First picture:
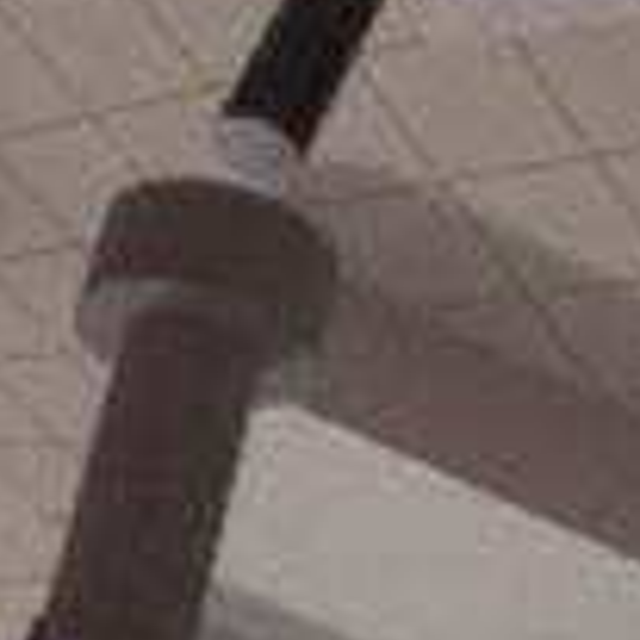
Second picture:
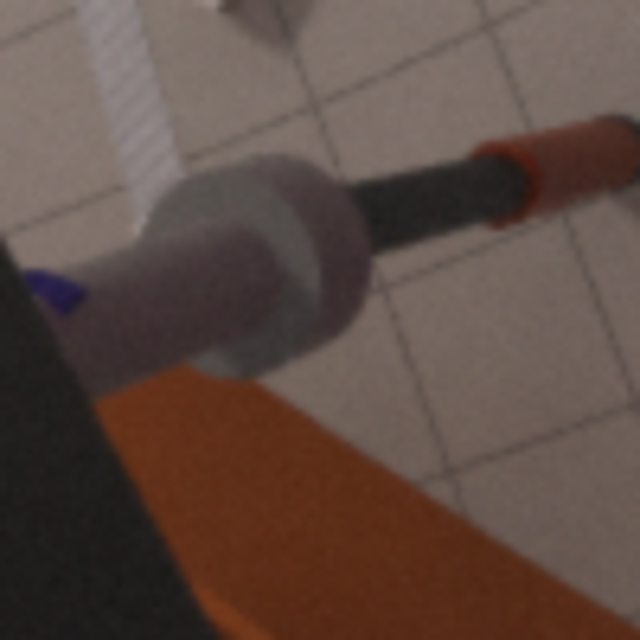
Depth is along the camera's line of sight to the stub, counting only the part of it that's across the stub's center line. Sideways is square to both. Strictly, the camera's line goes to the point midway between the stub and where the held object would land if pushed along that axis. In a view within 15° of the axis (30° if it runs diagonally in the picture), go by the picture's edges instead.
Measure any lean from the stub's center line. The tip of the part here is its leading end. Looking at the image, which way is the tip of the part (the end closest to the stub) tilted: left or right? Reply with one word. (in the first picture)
left

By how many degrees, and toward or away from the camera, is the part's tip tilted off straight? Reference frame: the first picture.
2.3 degrees, toward the camera.

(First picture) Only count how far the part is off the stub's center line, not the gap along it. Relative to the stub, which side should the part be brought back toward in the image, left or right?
Left
